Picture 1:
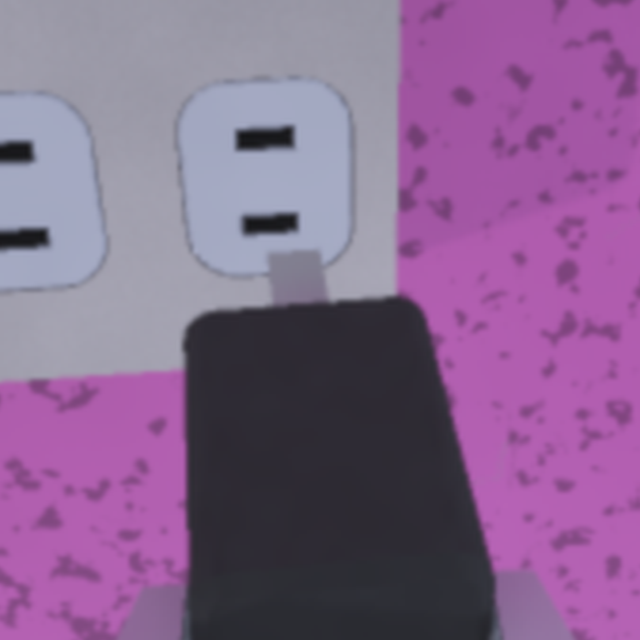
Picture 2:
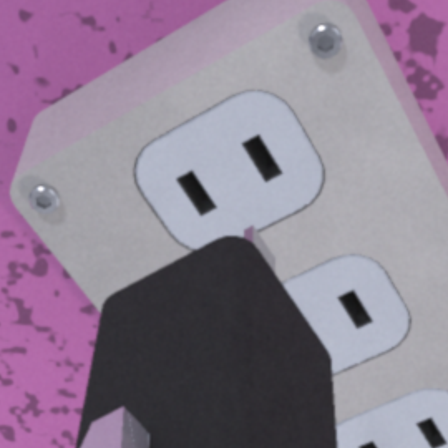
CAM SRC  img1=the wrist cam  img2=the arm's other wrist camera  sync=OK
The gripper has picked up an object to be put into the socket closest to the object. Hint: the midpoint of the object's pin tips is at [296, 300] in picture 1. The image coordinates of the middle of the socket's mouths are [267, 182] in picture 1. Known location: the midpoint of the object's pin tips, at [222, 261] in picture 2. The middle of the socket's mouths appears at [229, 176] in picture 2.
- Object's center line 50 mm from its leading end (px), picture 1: [336, 589]
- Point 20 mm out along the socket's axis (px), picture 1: [277, 258]
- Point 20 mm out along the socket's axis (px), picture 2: [225, 239]
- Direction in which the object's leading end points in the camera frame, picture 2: [0.03, -0.68, 0.73]
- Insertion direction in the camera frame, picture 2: [0.03, -0.68, 0.73]
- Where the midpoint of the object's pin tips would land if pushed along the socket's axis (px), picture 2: [227, 166]
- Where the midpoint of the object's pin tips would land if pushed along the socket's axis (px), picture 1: [280, 186]
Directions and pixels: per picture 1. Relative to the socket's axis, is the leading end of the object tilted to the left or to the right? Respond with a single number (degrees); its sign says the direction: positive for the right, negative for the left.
0
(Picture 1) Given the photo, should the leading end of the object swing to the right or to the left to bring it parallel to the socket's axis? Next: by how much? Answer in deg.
0 degrees
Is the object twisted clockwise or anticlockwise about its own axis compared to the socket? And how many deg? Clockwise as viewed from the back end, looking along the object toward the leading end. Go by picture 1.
Anticlockwise, 1 degree
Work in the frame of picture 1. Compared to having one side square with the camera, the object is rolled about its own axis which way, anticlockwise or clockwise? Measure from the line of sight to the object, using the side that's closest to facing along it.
Clockwise
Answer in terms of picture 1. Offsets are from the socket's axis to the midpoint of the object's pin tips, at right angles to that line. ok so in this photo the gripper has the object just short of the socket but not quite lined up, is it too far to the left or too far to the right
too far to the right
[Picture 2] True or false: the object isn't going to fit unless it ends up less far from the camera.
False
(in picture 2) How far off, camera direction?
1.8 mm too close to the camera.
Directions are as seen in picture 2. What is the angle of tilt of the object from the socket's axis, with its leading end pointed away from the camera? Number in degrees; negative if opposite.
0
